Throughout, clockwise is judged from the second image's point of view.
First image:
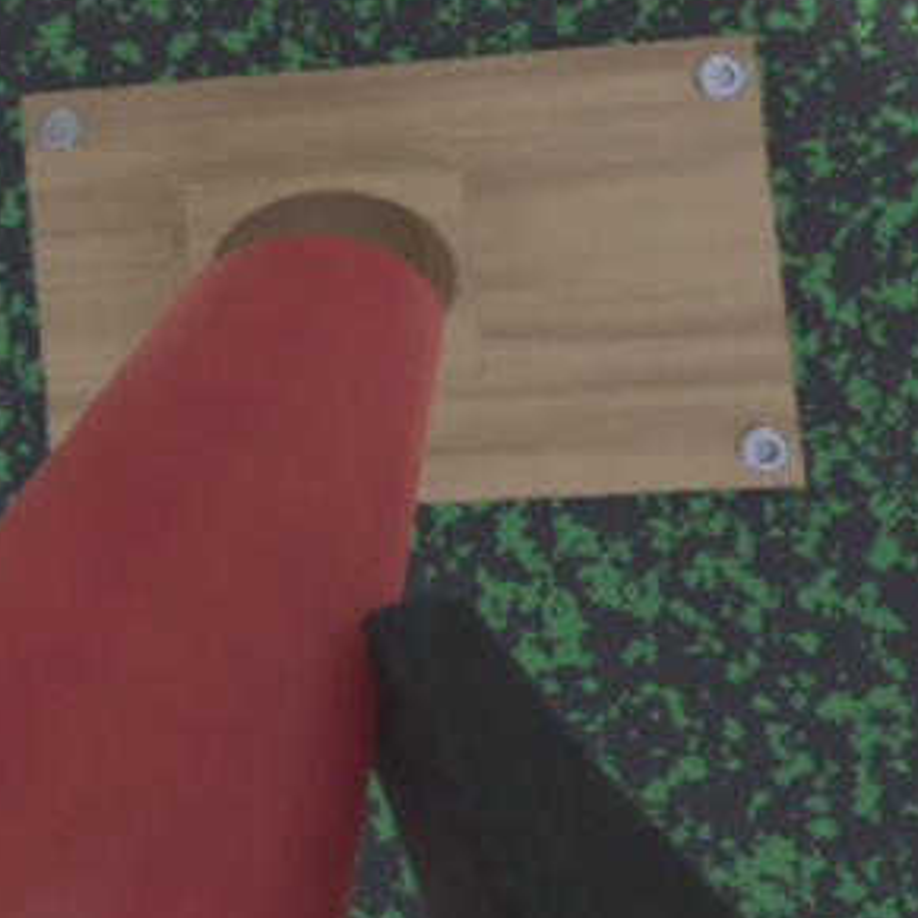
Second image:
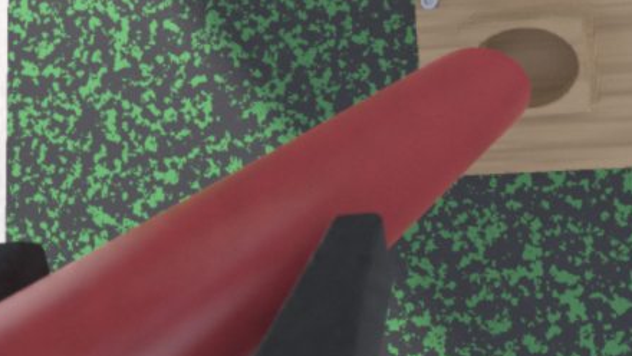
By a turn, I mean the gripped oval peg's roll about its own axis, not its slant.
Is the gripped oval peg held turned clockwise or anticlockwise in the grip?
Anticlockwise
